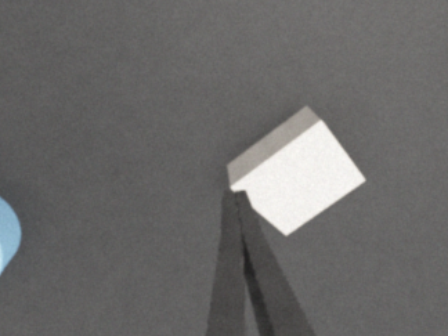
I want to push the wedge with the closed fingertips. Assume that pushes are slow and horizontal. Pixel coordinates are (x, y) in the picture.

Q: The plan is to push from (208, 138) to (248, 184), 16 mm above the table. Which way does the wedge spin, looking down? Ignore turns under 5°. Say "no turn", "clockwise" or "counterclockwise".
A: counterclockwise
